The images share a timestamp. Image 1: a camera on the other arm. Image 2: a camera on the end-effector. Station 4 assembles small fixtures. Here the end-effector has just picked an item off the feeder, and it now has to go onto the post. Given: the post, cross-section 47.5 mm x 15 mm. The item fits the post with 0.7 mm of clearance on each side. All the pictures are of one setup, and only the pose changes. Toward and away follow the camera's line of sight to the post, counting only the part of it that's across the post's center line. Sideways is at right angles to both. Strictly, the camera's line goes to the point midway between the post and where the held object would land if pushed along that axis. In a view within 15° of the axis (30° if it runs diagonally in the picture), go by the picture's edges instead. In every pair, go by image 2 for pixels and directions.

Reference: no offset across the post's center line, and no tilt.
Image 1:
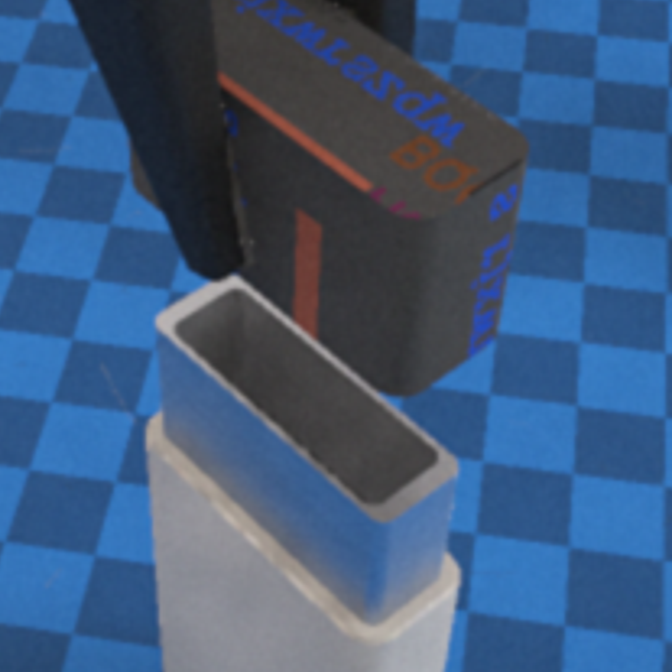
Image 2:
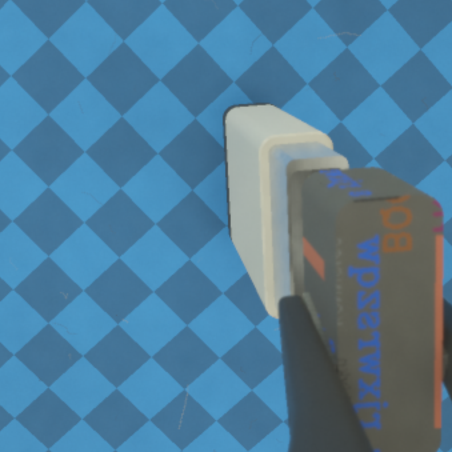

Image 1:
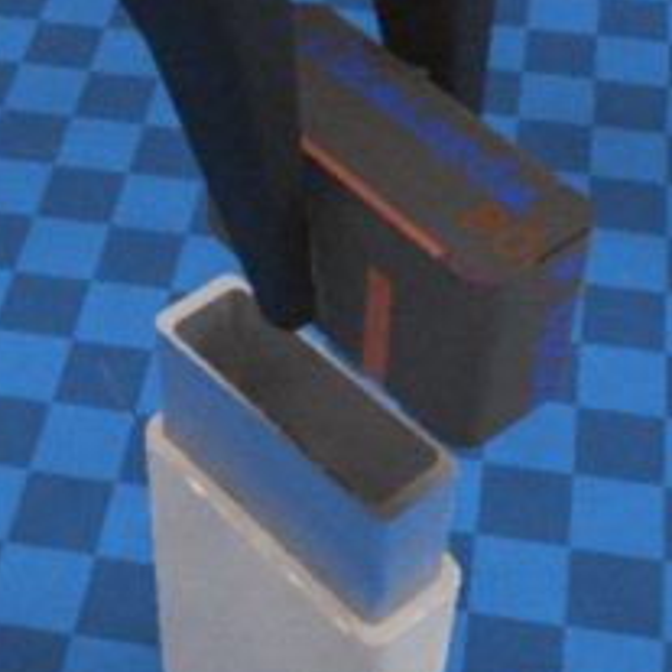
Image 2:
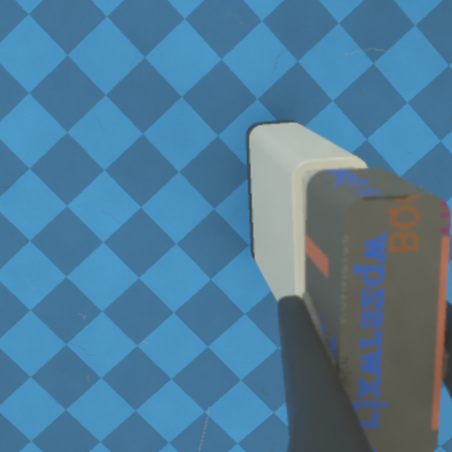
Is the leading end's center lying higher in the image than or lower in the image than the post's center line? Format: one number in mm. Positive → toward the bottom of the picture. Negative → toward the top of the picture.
-5.4
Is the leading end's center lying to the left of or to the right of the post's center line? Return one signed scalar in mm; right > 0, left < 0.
-7.4
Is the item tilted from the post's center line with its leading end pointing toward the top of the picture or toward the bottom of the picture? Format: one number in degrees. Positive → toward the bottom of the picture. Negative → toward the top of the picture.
0
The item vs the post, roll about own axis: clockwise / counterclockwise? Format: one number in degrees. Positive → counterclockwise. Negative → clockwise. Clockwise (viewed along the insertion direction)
-3
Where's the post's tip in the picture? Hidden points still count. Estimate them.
[357, 284]

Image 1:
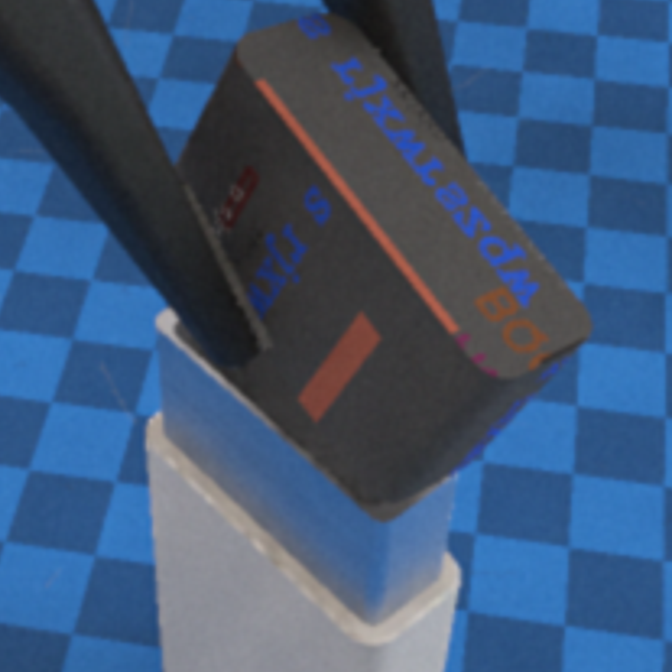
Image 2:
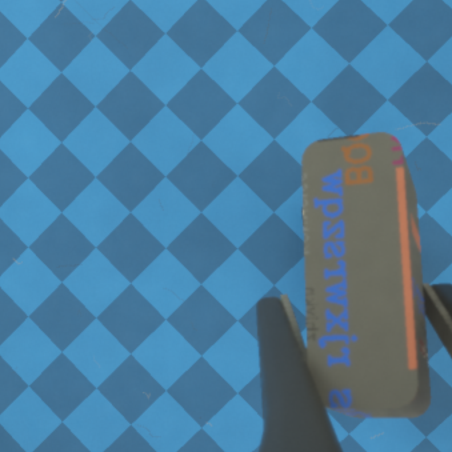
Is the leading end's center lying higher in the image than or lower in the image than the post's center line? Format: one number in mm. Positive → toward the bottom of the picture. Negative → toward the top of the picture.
-3.1
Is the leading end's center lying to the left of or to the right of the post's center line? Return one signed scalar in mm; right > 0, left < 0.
0.7
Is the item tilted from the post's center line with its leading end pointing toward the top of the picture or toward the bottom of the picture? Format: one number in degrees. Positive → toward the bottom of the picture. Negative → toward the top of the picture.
17
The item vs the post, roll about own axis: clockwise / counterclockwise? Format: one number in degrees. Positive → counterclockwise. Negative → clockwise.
-3
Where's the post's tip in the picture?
[366, 300]

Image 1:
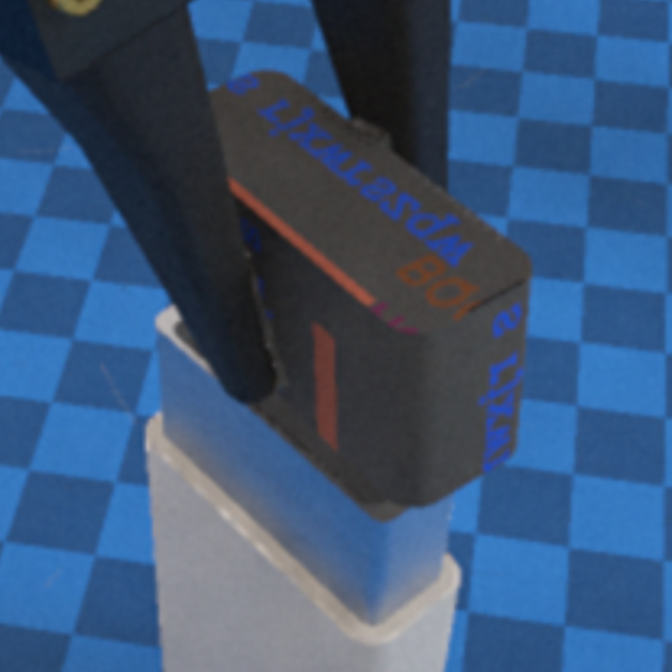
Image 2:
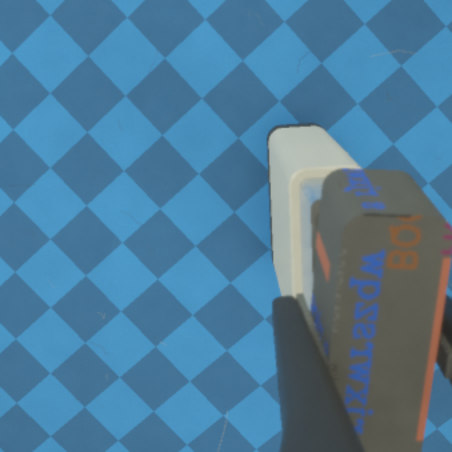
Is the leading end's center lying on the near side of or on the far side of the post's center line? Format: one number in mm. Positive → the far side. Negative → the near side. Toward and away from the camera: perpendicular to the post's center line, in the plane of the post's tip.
-6.5
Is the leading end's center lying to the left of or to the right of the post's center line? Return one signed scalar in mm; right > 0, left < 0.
3.6
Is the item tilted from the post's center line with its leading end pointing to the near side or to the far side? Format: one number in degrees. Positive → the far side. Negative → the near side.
-5
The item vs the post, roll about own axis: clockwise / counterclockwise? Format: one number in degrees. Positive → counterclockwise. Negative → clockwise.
-6
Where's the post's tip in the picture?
[346, 297]

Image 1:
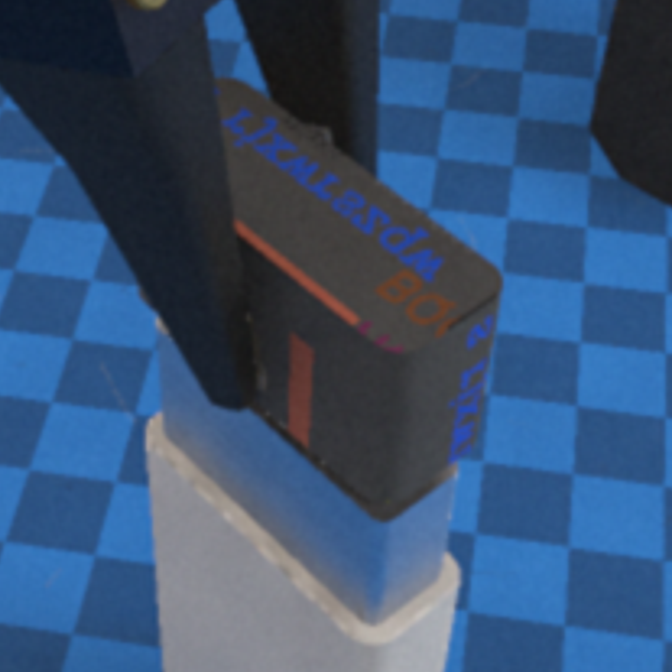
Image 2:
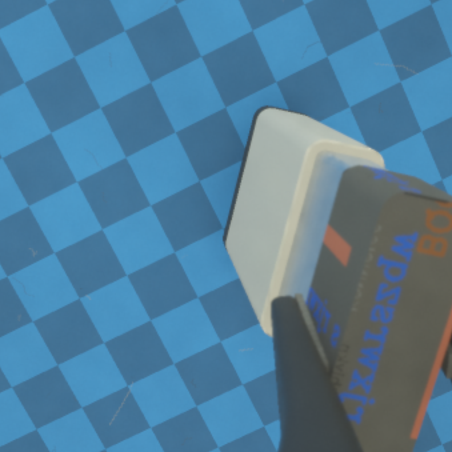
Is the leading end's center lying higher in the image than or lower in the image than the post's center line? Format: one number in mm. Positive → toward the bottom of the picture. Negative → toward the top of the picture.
0.4
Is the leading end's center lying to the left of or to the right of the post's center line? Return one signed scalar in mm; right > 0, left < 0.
-0.1
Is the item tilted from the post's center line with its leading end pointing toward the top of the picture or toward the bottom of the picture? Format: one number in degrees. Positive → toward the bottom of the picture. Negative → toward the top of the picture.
0
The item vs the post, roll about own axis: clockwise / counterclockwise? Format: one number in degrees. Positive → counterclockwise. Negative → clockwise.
0
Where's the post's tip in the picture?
[347, 275]
